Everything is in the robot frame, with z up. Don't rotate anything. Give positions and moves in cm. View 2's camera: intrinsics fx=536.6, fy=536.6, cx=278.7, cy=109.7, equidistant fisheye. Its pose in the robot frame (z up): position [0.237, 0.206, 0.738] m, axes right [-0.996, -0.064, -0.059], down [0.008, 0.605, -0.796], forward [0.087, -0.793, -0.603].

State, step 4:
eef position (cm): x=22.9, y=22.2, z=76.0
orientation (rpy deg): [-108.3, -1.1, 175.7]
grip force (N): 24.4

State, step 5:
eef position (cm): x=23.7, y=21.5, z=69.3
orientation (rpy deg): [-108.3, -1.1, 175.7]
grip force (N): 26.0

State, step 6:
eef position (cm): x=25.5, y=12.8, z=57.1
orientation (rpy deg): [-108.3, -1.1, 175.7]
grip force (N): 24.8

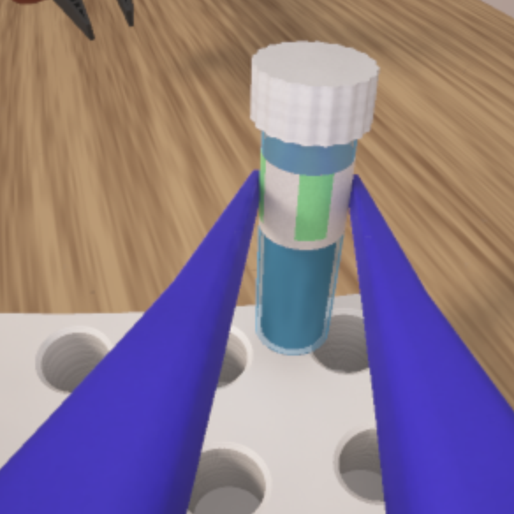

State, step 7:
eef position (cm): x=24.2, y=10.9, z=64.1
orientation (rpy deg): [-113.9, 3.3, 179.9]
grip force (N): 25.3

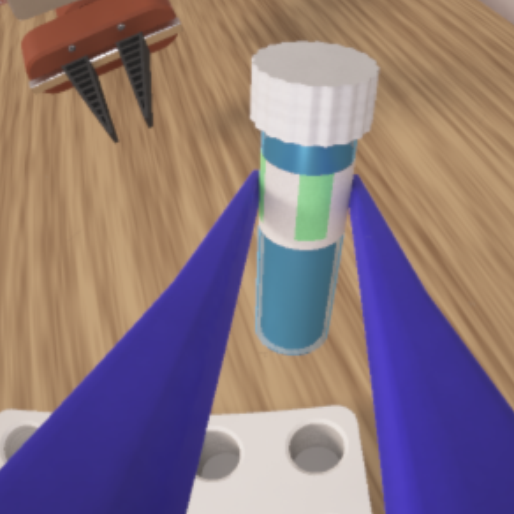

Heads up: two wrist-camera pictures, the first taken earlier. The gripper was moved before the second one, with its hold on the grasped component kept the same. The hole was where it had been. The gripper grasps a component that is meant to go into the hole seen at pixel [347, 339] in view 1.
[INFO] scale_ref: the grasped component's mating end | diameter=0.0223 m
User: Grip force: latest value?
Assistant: 25.3 N
